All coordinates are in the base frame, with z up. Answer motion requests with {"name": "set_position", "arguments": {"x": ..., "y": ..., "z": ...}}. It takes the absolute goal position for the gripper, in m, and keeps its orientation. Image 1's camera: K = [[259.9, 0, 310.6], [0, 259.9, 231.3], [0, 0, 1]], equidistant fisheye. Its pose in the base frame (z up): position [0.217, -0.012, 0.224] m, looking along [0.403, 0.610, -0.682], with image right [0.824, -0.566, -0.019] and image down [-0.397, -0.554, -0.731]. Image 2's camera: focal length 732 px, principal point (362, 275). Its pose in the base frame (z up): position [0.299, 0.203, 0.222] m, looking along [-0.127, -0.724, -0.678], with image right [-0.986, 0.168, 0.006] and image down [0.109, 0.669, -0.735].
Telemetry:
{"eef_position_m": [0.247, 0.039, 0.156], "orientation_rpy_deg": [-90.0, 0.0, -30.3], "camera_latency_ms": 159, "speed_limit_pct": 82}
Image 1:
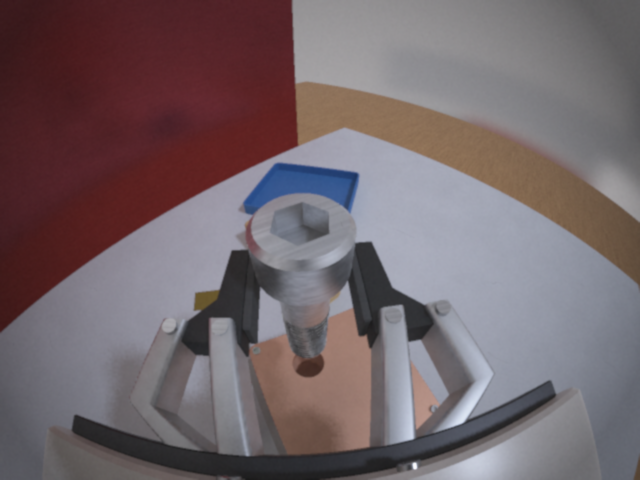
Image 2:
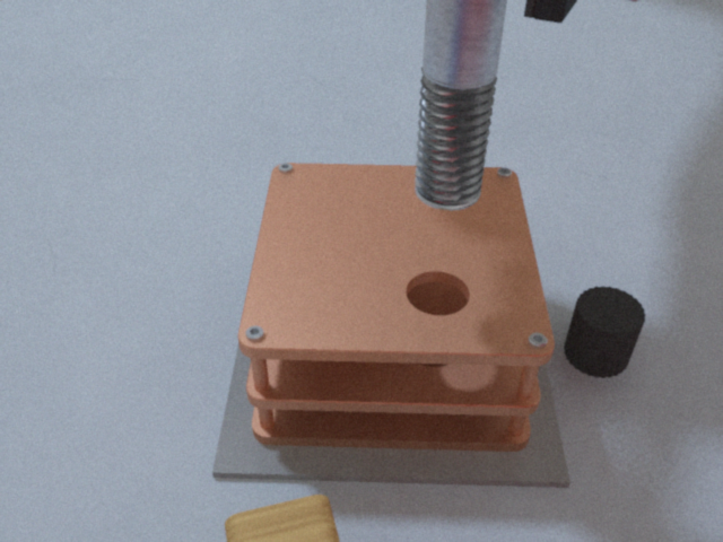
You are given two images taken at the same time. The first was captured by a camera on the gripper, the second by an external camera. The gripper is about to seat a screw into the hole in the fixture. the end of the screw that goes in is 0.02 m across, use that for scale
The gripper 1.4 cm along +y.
{"name": "set_position", "arguments": {"x": 0.247, "y": 0.053, "z": 0.156}}
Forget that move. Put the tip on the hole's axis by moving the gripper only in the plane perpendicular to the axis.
{"name": "set_position", "arguments": {"x": 0.247, "y": 0.040, "z": 0.156}}
